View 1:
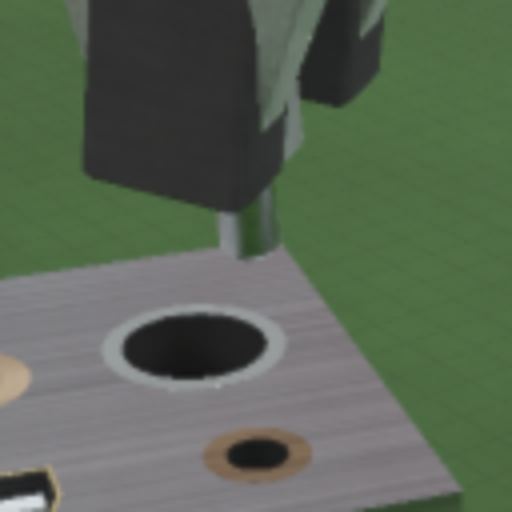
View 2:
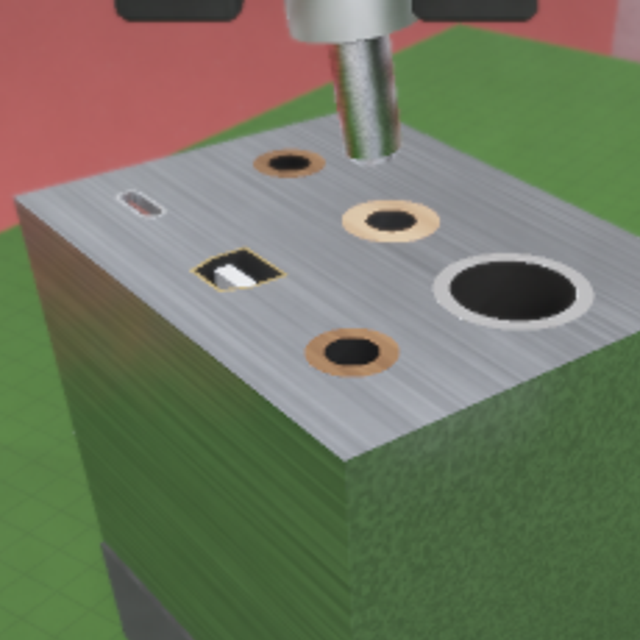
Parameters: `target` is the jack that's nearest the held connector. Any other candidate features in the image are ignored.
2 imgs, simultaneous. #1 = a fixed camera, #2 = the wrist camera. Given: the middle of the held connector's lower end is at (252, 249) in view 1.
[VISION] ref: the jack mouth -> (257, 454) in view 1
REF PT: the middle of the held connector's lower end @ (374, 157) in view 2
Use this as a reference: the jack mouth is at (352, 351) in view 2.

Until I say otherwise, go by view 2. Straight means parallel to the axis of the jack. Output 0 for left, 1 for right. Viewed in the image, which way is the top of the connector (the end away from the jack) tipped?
0

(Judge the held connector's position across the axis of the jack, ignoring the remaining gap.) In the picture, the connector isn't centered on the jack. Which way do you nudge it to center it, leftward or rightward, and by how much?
Leftward, 2.6 mm

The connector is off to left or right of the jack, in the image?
Right
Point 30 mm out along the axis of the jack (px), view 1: (247, 151)
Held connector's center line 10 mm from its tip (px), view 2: (357, 36)
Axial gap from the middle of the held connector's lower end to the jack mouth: 0.0194 m
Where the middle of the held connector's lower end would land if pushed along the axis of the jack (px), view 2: (376, 347)
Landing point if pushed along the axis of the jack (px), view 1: (258, 439)
